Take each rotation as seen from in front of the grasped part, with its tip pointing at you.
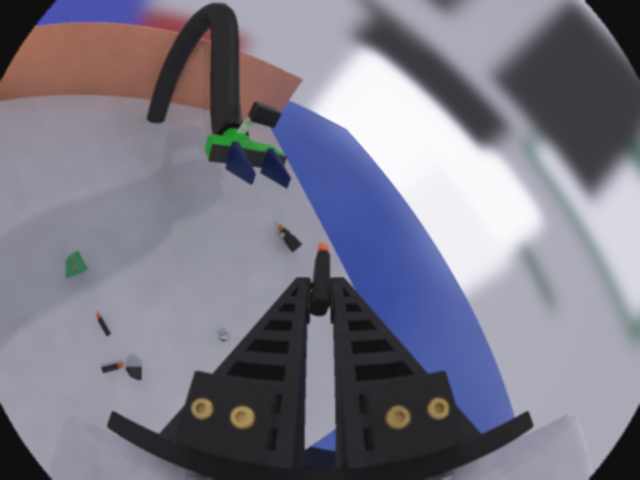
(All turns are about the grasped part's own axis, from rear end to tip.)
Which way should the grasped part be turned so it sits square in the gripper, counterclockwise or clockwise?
clockwise
